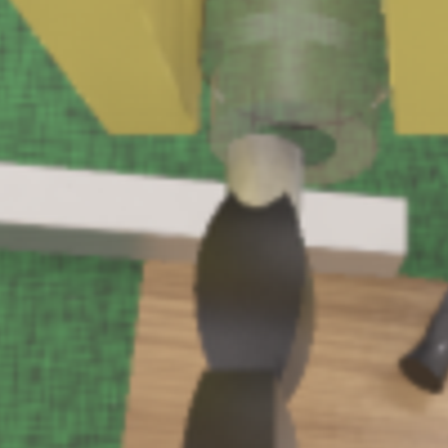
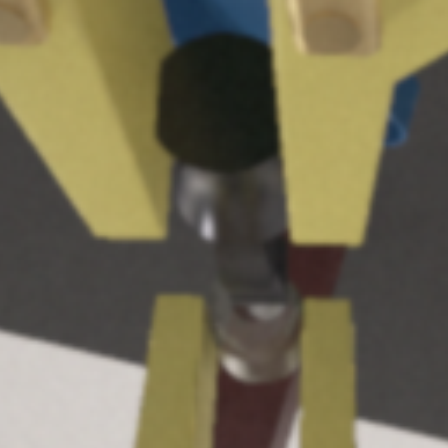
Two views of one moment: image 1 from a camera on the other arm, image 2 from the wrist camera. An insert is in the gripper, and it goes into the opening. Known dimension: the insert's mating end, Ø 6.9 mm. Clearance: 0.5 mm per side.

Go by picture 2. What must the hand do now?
Move the insert 2.4 mm left and 0.8 mm farther from the camera. Then slide it straight in.
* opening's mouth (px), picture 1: x=293, y=146
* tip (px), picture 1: x=265, y=152
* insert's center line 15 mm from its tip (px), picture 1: x=256, y=304
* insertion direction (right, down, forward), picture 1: [0.00, -0.94, 0.35]
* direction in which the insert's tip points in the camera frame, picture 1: [0.00, -0.94, 0.35]
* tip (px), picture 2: x=266, y=301
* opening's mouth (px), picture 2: x=252, y=301
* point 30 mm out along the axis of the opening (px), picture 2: x=235, y=232
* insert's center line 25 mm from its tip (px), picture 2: x=254, y=245
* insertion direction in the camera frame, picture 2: [-0.02, 0.21, 0.98]
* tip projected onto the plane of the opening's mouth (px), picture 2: x=266, y=302
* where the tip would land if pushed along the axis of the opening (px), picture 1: x=266, y=145
